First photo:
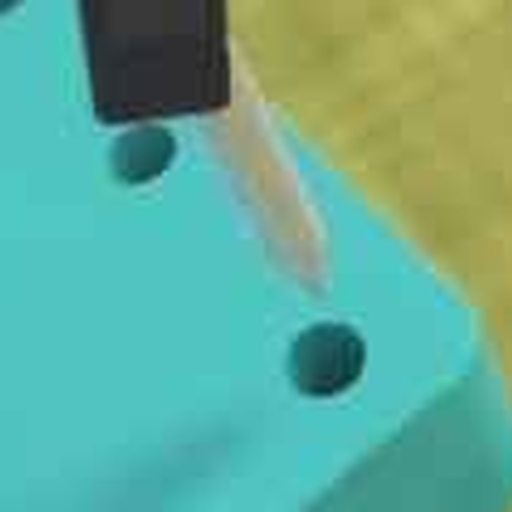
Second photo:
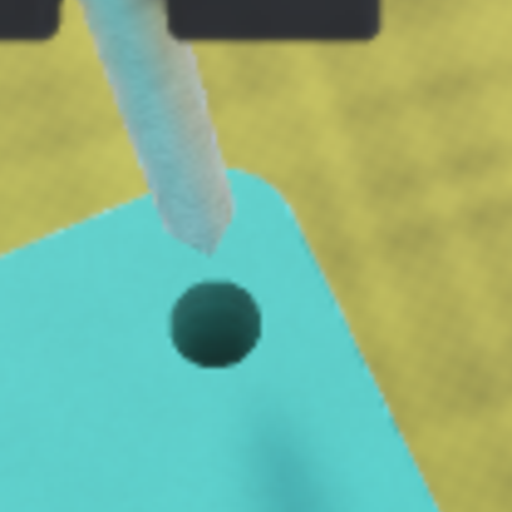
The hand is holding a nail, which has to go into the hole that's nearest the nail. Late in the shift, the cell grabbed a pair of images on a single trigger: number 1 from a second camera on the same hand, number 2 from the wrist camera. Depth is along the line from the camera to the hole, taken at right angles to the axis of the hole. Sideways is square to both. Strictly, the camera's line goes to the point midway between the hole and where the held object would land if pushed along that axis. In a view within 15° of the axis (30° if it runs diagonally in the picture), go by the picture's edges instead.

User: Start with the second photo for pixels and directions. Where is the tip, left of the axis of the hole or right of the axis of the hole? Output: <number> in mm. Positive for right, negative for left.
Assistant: 0.3
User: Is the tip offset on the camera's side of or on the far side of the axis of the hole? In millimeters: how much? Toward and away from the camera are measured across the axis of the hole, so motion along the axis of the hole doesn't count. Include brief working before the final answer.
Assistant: The second photo: tip at (210, 250), hole at (215, 324)
The first photo: tip at (321, 295), hole at (324, 359)
Let g be the gap along the axis, d the offset away from the second photo's camera, and s the offset to the right in the second photo
s ≈ 0.3 mm
In the second photo it looks 4.9 mm out along the axis: 0.33 g + 0.94 d = 4.9
In the first photo it looks 4.1 mm out along the axis: 0.53 g - 0.11 d - 0.84 s = 4.1
Solving: g = 8.7 mm, d = 2.2 mm
Answer: 2.2 mm to the far side
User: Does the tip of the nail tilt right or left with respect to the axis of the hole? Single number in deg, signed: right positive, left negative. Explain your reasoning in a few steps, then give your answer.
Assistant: Tip at (210, 250)
30 mm back along its center line: (141, 38)
If it were straight, that would be at (182, 38)
The difference has a component of 41.4 px left
At about 19.15 px/mm, that's 41.4 / 19.15 = 2.2 mm
Its upper end leans asin(2.2 / 30) = 4° that way, so its tip points right
Answer: 4
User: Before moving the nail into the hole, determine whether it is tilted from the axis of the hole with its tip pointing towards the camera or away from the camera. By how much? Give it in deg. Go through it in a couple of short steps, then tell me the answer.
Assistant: If it were straight, the nail would be seen about 22° from end-on
It's seen about 23° from end-on
Its upper end leans 23 - 22 = 1° away from the camera, so its tip points towards the camera
Answer: 1° towards
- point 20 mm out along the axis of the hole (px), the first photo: (243, 222)
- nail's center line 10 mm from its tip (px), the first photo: (279, 215)
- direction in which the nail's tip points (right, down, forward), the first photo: [0.30, 0.61, 0.73]
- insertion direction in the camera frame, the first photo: [0.29, 0.55, 0.78]
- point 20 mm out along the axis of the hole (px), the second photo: (200, 215)
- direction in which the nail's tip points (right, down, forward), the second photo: [0.07, 0.37, 0.93]
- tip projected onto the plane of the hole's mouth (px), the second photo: (215, 294)
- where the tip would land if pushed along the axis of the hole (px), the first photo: (351, 350)
